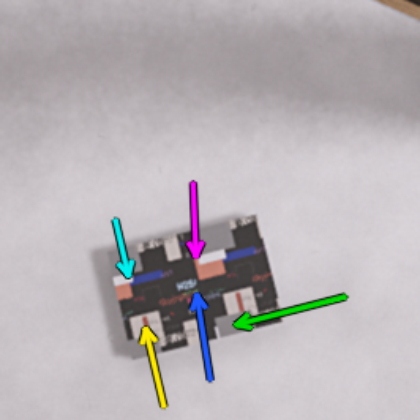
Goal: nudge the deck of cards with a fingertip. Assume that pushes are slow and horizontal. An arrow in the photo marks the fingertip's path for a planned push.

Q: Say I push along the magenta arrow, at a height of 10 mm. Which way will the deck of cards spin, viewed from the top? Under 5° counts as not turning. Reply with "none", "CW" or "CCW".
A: none
